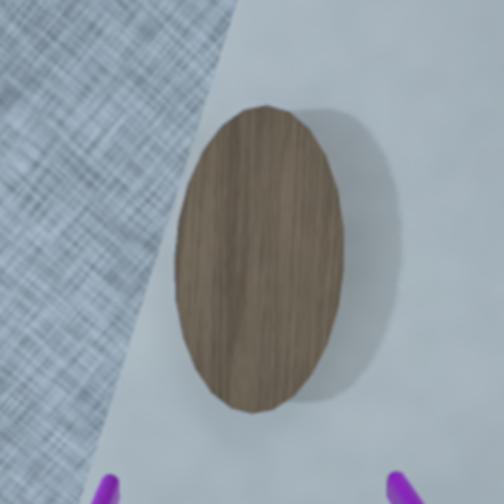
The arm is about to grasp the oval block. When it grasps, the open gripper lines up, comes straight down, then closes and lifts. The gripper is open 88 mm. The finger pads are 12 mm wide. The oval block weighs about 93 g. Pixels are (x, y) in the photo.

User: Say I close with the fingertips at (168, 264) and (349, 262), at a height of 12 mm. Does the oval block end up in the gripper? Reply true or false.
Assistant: true
